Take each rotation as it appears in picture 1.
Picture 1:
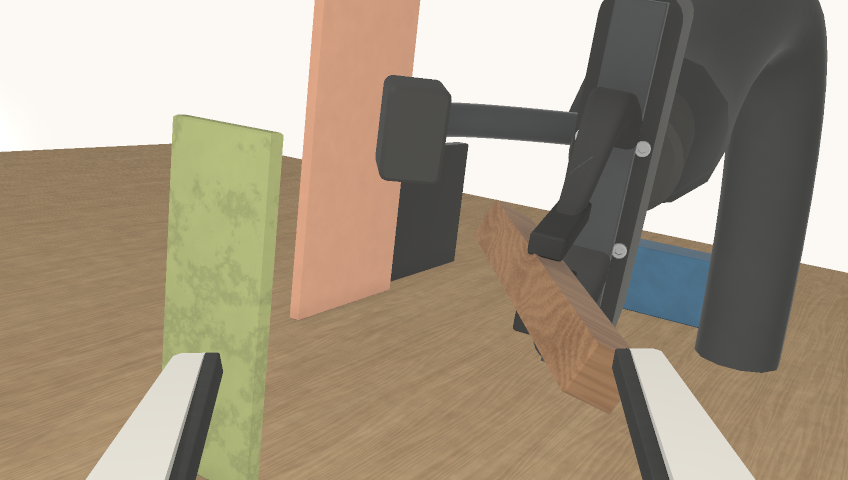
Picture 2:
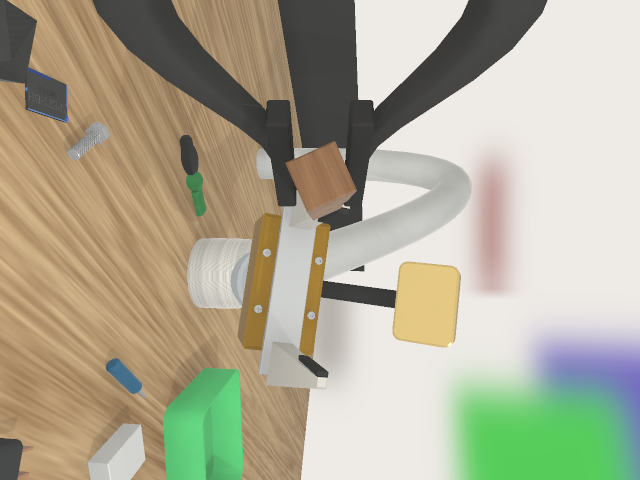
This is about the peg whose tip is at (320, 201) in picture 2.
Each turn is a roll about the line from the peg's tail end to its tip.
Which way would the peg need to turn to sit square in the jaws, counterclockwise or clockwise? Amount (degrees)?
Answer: 24 degrees counterclockwise
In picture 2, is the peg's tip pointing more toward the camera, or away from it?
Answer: Away
